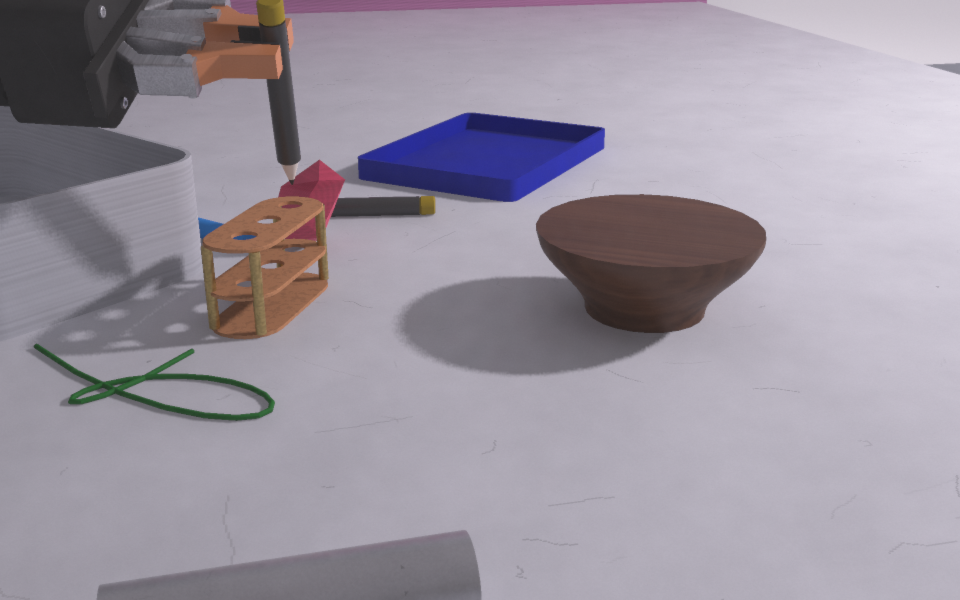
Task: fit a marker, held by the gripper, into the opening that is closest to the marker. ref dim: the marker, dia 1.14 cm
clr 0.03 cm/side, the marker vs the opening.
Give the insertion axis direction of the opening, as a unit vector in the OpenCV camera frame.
[0.00, 0.92, 0.38]
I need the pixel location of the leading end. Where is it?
(292, 184)
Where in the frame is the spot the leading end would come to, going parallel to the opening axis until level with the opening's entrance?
(293, 206)
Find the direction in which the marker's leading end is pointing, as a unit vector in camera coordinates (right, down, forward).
[-0.02, 0.73, 0.68]
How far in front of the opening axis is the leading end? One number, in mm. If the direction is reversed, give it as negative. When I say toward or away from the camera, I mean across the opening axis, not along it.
3
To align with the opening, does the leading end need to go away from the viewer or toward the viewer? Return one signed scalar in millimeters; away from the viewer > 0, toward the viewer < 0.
3
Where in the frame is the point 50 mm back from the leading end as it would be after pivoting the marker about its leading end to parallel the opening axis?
(284, 80)
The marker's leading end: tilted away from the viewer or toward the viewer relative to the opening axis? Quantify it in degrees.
Away, 20°
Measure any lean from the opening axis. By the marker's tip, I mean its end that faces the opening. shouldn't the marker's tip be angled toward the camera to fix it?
yes
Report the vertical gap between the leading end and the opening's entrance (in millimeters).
11 mm
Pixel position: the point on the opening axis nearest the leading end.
(288, 182)
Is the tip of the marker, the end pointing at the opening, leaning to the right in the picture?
Yes
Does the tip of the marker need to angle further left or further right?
Further left
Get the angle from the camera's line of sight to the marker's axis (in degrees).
54°
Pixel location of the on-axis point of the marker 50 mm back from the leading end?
(281, 95)
